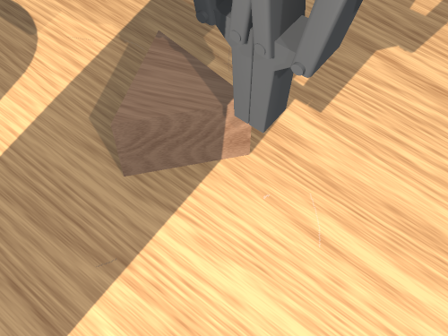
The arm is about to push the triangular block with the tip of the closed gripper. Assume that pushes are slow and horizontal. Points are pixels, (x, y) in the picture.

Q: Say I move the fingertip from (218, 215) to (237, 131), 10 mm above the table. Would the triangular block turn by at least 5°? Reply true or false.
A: true
